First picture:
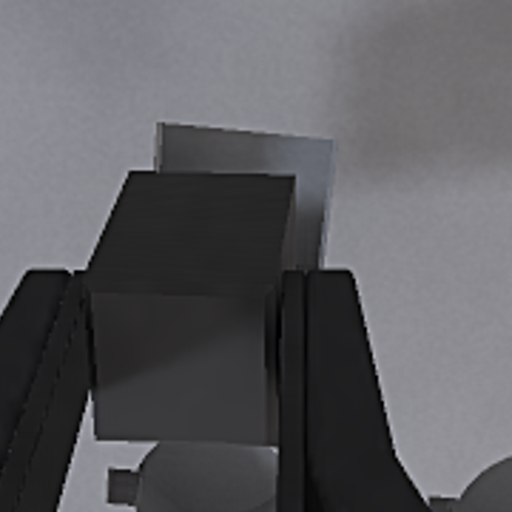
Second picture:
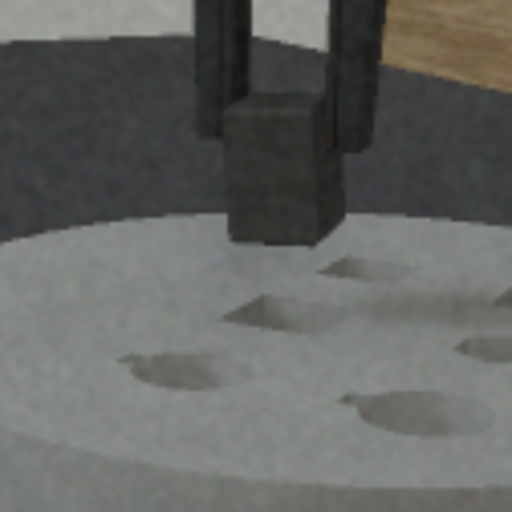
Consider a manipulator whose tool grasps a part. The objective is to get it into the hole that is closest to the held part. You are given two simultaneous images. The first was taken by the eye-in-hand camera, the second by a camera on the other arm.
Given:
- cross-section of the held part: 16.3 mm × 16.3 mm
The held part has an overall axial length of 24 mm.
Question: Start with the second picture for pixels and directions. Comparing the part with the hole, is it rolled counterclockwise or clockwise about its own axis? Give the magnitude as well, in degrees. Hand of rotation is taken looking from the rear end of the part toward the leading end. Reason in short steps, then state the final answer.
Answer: Across its leading end, its midline runs from [249, 232] to [327, 235]
Matched to the hole, that would run from [251, 231] to [326, 236]
So it's rolled about 6° counterclockwise
=> 6° counterclockwise
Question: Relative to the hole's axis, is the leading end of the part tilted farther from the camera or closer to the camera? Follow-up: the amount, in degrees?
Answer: 2° farther
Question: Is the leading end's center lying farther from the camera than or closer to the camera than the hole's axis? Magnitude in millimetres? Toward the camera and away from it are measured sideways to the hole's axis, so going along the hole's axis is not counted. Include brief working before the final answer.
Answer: The second picture: leading end at [288, 234], hole at [290, 314]
The first picture: leading end at [215, 243], hole at [239, 215]
Let g be the gap along the axis, d the offset away from the second picture's camera, and s the offset to the right in the second picture
s ≈ -0.9 mm
In the second picture it looks 14.4 mm out along the axis: 0.96 g + 0.28 d = 14.4
In the first picture it looks 3.1 mm out along the axis: 0.38 g - 0.84 d - 0.39 s = 3.1
Solving: g = 14.1 mm, d = 3.1 mm
=> 3.1 mm farther
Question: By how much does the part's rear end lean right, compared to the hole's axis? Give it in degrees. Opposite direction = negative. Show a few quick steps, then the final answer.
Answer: Leading end at [288, 234]
20 mm back along its center line: [282, 123]
If it were straight, that would be at [292, 122]
The difference has a component of 10.0 px left
At about 5.77 px/mm, that's 10.0 / 5.77 = 1.7 mm
Its rear end leans asin(1.7 / 20) = 5° that way, so its leading end points right
=> -5
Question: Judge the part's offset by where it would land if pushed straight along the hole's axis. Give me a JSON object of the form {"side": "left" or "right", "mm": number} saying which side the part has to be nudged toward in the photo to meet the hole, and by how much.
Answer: {"side": "right", "mm": 0.9}
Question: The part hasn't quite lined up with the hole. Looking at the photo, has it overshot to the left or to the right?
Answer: It has overshot to the left.
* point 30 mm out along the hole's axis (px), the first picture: [226, 340]
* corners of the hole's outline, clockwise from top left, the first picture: [156, 122], [339, 140], [319, 304], [145, 287]
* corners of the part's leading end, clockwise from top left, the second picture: [235, 243], [263, 221], [339, 224], [314, 247]
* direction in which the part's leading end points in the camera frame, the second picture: [0.04, 0.95, 0.31]
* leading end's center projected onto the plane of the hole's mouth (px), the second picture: [285, 309]
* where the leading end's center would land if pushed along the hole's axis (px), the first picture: [223, 192]
